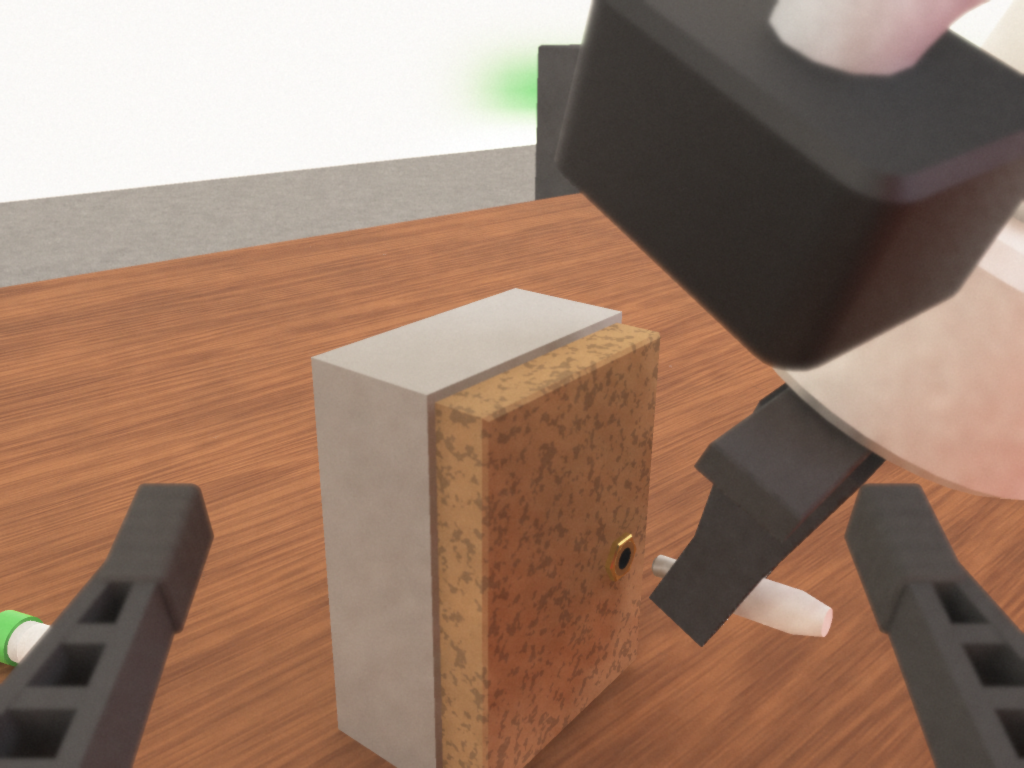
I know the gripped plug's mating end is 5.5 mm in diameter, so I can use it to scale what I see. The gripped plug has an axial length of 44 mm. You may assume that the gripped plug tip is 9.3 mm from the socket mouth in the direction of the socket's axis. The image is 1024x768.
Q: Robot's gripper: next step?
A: Swing the gripped plug's rear end 3 deg down in the image, pivoting on its tip. Move the gripped plug 2 mm down in the image and 2 mm away from the camera. Then guide it straight in.

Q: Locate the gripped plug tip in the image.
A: (655, 564)

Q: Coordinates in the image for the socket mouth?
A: (624, 558)

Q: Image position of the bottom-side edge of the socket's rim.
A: (620, 569)

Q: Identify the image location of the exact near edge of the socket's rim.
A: (619, 556)

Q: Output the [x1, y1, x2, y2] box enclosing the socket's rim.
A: [618, 547, 630, 569]

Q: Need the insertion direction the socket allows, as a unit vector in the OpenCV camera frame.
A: [-0.79, -0.24, 0.57]

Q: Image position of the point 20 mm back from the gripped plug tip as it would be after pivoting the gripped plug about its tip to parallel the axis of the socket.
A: (728, 593)

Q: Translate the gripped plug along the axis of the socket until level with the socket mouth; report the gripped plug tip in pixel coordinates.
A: (623, 551)

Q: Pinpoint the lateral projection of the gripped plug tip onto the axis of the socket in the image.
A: (656, 571)
